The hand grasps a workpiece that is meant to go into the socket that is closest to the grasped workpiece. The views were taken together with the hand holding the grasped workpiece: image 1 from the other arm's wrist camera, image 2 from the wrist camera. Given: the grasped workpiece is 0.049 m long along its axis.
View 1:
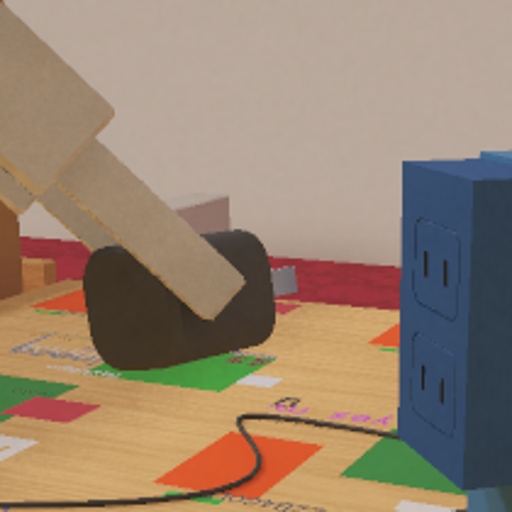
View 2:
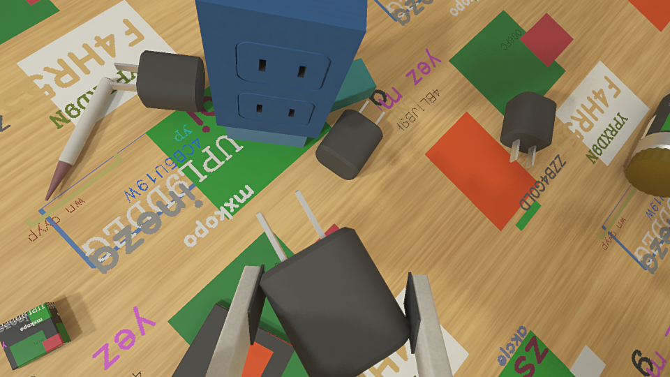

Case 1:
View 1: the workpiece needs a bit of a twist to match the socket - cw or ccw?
cw
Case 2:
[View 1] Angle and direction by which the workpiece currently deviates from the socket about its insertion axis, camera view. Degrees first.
11.9° counterclockwise
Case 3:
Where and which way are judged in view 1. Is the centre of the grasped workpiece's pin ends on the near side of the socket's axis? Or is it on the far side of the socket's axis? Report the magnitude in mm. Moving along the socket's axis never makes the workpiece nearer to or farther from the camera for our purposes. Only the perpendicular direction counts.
2.6 mm to the near side
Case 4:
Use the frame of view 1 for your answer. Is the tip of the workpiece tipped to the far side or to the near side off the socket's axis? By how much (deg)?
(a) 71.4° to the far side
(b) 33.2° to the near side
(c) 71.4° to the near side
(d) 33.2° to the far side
d
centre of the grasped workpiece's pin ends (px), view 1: (275, 280)
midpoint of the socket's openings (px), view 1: (435, 268)
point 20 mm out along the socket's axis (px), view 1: (363, 273)
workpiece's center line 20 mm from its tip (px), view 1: (219, 291)
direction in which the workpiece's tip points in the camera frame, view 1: [0.63, -0.17, 0.76]
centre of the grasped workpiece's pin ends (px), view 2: (278, 203)
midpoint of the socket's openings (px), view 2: (282, 68)
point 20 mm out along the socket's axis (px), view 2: (276, 126)
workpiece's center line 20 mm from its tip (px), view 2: (312, 263)
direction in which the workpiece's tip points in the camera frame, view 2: [-0.50, -0.85, 0.15]
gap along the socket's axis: 44.2 mm
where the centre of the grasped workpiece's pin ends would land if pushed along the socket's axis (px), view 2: (290, 69)
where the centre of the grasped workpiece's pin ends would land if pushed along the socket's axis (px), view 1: (439, 270)
